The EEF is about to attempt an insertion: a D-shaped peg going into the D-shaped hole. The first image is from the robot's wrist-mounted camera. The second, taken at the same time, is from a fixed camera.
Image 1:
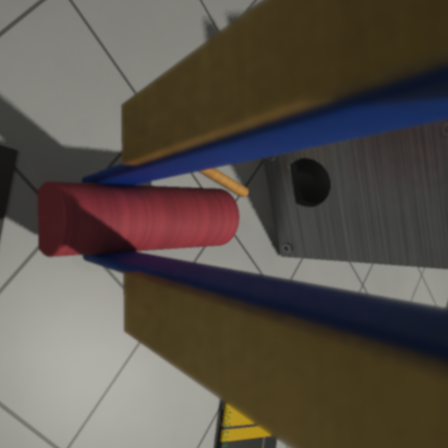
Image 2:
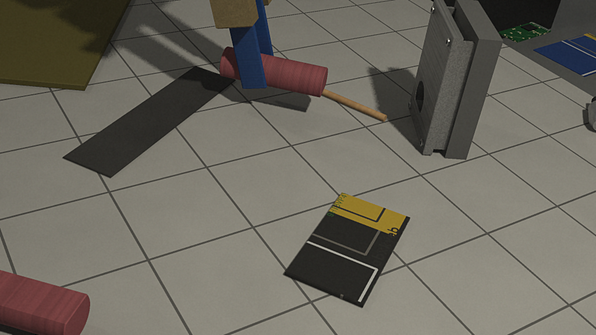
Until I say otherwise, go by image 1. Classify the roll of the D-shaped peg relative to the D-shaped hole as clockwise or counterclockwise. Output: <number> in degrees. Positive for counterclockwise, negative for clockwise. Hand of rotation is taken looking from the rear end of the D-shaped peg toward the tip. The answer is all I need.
0
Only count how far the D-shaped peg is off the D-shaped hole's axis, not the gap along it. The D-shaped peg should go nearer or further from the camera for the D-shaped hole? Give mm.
Further, 5 mm.
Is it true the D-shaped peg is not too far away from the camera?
Yes
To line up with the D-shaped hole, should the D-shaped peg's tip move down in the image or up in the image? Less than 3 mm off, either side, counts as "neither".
neither
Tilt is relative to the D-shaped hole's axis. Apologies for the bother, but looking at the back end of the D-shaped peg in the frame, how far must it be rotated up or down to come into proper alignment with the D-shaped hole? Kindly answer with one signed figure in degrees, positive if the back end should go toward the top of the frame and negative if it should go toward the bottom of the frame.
-14°
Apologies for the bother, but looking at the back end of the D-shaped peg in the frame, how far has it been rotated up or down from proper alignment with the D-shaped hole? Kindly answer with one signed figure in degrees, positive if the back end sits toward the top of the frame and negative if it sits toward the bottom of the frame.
+14°
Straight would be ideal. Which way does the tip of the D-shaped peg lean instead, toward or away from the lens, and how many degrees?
Away from the lens, 5°
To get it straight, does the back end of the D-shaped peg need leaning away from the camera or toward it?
Away from the camera
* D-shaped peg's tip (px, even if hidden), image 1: (217, 217)
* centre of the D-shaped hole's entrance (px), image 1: (305, 182)
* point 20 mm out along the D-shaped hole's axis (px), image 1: (280, 193)
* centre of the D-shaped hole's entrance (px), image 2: (419, 97)
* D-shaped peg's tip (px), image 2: (324, 83)
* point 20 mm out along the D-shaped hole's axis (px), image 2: (390, 95)
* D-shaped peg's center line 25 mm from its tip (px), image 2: (288, 75)
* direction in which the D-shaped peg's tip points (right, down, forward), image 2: [0.97, 0.23, -0.12]
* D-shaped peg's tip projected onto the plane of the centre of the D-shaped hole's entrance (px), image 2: (420, 91)
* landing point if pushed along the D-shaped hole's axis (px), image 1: (313, 178)
